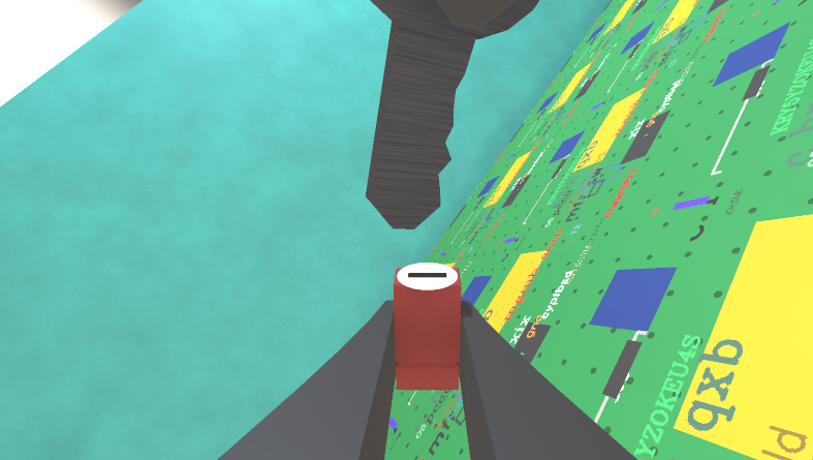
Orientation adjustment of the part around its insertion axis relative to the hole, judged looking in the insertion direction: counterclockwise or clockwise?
clockwise

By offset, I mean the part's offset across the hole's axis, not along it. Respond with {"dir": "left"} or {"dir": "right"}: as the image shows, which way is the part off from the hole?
{"dir": "left"}

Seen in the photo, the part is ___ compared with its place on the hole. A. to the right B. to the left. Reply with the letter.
B

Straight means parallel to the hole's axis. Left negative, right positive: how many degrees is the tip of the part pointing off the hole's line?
-11°

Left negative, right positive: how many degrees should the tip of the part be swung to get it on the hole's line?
11°

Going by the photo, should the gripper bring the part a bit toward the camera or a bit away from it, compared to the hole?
A bit away from the camera, 45.7 mm.

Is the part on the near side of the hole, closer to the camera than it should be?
Yes
